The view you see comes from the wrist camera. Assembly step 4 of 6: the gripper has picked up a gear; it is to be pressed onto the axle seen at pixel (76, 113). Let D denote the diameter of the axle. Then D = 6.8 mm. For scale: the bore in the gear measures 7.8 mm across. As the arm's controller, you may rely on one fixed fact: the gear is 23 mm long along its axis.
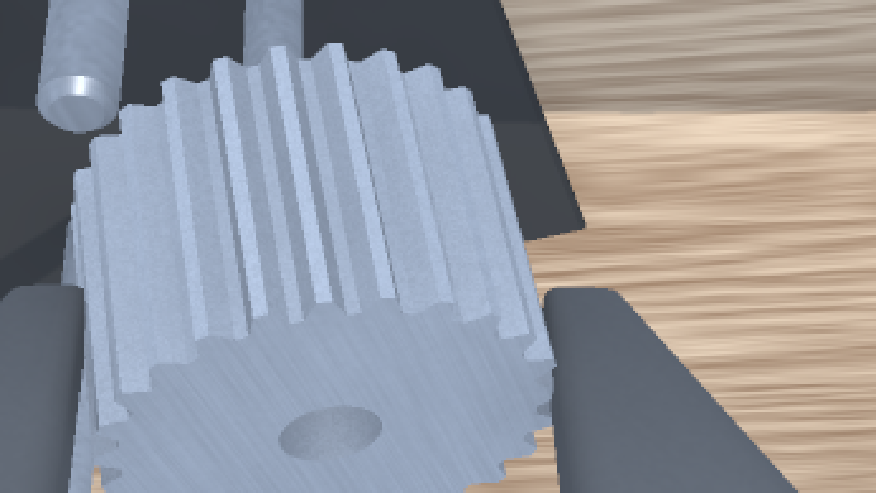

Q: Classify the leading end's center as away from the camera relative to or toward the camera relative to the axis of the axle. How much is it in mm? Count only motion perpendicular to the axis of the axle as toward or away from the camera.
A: 1.0 mm away

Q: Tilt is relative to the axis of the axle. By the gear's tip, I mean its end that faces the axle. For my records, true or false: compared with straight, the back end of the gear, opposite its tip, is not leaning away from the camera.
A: False

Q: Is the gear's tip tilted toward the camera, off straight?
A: Yes.

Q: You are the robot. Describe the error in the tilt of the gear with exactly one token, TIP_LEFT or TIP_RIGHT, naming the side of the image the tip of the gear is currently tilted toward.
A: TIP_LEFT
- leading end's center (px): (286, 187)
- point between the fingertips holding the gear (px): (316, 305)
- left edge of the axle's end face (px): (48, 112)
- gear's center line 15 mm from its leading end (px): (314, 340)
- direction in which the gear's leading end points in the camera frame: [-0.16, -0.77, 0.62]
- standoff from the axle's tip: 5.8 mm
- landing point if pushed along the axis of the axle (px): (287, 135)
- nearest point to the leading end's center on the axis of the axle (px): (70, 166)
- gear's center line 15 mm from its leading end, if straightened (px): (284, 335)
